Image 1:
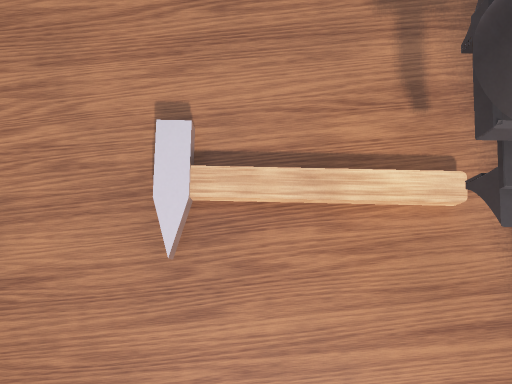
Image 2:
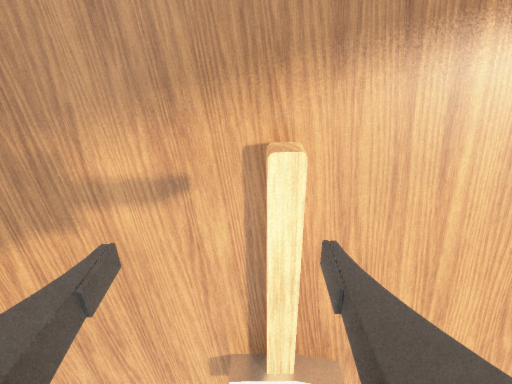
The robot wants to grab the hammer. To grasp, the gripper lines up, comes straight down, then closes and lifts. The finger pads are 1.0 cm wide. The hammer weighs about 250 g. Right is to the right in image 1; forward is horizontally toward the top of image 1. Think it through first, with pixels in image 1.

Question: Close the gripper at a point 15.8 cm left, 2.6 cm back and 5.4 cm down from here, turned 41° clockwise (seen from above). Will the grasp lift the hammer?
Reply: Open fingertips: (136, 225) and (214, 142)
Their height above the table: 1.7 cm
Way in: clear.
The fingers overlap it by 0.4 cm from their tips.
Width at the pads: 3.8 cm
Once gripped, the pads press on it about 5° from head-on.
Weight: about 250 g
Center of mass: (192, 178), 1.2 cm horizontally from the middle of where it's gripped
The pads can hold that.
Answer: Yes.
